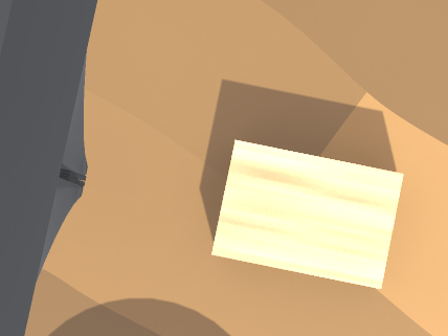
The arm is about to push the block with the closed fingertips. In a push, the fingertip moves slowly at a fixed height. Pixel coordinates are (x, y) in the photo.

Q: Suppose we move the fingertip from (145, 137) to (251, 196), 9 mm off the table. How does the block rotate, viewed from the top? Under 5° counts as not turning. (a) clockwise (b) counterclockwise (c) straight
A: c
